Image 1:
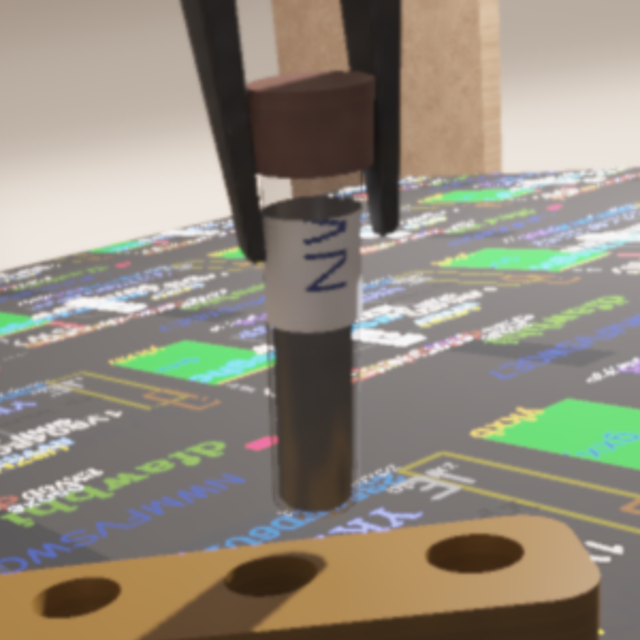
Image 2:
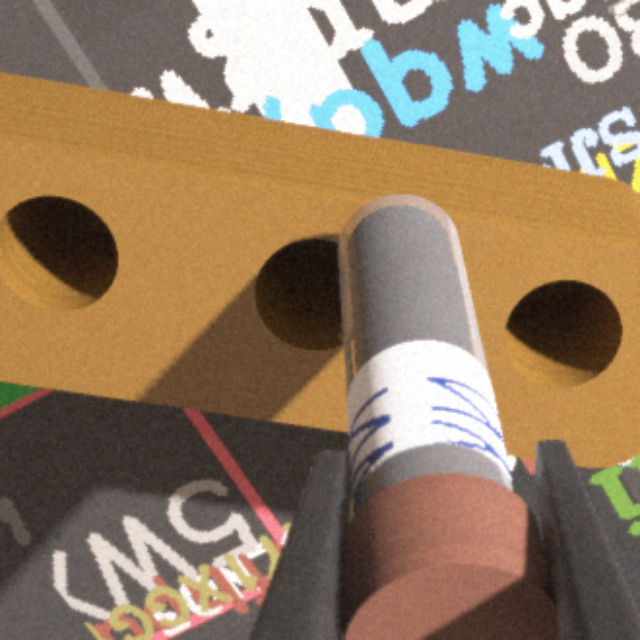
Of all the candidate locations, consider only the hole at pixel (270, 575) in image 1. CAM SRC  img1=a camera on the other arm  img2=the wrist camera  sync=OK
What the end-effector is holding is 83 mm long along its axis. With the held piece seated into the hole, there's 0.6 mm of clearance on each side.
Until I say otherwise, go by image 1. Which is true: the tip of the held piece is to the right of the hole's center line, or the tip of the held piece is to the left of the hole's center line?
right
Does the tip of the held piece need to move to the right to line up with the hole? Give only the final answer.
no
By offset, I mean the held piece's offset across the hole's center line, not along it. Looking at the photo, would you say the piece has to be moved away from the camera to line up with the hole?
No
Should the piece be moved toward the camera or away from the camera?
toward the camera
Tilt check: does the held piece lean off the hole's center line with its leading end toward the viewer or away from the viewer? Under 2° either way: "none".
away
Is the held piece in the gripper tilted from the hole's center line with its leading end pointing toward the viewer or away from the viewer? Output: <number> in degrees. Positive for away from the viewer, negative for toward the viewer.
8
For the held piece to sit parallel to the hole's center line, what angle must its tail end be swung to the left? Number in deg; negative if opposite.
4
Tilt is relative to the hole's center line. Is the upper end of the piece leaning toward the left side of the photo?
No
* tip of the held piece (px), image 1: (315, 499)
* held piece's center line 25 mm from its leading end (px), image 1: (314, 392)
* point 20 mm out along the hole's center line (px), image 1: (258, 486)
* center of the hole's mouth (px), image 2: (315, 295)
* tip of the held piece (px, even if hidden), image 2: (398, 245)
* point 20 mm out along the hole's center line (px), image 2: (309, 346)
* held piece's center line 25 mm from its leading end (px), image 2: (410, 333)
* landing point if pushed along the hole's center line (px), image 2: (397, 223)
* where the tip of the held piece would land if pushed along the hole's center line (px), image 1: (320, 542)
